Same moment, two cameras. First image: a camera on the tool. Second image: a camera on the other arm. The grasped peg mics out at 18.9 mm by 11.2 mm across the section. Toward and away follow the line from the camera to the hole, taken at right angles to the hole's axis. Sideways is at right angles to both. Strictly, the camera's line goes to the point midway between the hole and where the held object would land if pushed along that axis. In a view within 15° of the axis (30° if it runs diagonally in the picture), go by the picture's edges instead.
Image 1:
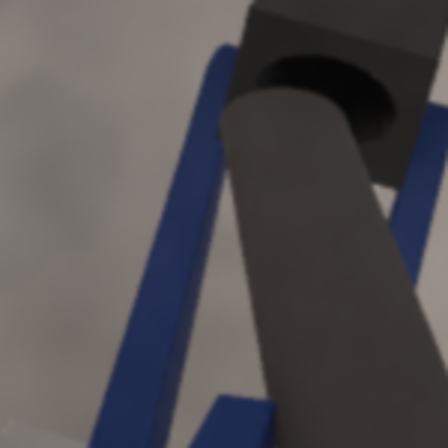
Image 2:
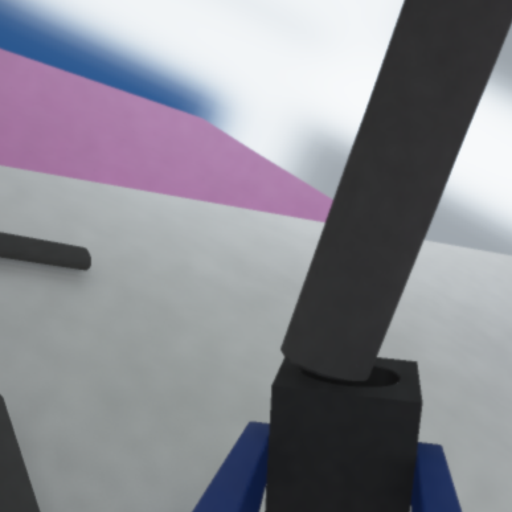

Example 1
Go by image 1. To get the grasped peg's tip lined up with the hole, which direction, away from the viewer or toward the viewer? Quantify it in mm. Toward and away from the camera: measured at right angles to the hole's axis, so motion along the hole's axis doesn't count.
toward, 4.9 mm

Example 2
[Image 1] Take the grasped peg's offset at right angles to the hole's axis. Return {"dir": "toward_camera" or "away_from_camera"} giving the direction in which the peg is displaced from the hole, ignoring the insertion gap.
{"dir": "away_from_camera"}

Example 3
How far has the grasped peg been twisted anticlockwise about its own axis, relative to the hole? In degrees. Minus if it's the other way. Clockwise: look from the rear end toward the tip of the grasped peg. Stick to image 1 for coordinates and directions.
+8

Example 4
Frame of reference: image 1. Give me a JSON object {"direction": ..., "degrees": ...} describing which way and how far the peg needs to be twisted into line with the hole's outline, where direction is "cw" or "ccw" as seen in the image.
{"direction": "cw", "degrees": 8}

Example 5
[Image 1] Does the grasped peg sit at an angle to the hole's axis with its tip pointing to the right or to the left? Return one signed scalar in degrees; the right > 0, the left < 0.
-15

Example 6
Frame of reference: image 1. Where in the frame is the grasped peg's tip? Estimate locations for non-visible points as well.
(282, 121)

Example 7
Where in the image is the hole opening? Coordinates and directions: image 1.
(325, 100)

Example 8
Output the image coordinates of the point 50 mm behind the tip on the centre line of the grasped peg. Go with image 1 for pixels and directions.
(330, 285)

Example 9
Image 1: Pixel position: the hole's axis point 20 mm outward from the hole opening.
(307, 144)

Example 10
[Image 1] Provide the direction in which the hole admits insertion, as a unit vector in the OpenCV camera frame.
[0.16, -0.29, 0.94]

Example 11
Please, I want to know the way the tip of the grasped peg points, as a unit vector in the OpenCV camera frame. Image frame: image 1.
[-0.10, -0.35, 0.93]

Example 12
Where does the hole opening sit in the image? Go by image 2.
(349, 372)

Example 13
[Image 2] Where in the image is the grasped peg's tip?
(323, 366)

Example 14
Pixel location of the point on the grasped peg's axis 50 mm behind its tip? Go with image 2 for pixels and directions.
(414, 125)

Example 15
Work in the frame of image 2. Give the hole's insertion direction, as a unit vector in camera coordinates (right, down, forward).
[-0.06, 0.97, 0.24]

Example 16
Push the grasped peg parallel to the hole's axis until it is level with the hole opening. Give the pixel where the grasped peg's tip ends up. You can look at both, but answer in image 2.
(322, 377)

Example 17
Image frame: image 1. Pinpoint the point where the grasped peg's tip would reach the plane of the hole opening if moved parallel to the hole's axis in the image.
(285, 116)

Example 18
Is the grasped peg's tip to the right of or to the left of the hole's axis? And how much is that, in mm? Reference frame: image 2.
left, 5.5 mm

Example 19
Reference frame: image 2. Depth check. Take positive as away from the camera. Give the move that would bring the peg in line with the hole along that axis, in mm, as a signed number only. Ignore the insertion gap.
+3.9
